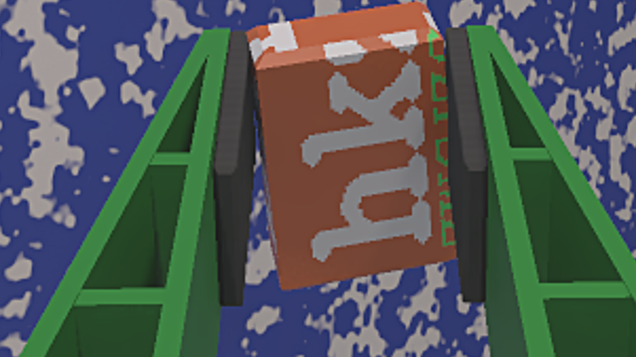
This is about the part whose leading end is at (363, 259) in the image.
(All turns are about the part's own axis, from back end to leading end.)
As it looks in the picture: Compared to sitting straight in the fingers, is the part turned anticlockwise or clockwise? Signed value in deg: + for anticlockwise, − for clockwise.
+10
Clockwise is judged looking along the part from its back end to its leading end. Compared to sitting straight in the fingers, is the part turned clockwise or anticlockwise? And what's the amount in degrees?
Anticlockwise, 10 degrees
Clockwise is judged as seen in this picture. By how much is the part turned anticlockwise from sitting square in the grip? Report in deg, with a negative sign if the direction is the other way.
+10
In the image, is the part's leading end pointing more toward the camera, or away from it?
Away
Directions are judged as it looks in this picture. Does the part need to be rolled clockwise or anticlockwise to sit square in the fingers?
Clockwise
